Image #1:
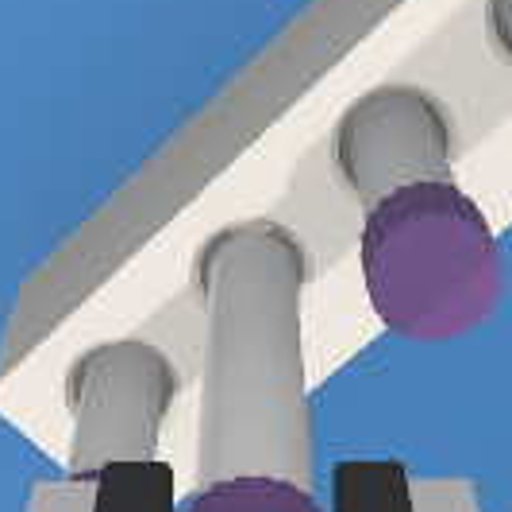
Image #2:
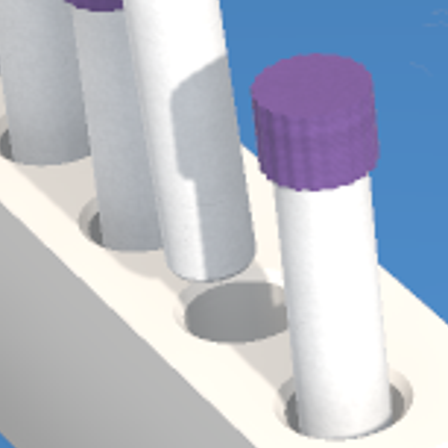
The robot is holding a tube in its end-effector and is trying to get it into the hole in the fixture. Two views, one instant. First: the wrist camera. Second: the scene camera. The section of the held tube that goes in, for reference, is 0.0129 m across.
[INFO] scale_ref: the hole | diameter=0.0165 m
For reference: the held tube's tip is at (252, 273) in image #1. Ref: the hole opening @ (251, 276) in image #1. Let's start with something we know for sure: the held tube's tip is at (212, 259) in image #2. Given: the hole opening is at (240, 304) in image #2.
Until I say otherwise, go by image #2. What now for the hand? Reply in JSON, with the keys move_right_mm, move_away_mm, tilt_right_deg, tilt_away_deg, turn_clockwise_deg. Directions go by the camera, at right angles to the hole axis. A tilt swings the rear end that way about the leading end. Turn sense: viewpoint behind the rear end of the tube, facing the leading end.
{"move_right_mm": 3.3, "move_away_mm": -1.2, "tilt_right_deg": 2, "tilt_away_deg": 0, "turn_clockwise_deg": 0}
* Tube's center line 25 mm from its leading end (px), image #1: (253, 338)
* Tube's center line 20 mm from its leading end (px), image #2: (192, 137)
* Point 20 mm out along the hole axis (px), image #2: (226, 183)
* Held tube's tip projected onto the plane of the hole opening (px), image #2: (217, 303)
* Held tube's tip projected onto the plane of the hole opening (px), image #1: (252, 255)
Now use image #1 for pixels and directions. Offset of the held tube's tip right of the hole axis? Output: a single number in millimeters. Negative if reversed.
0.2
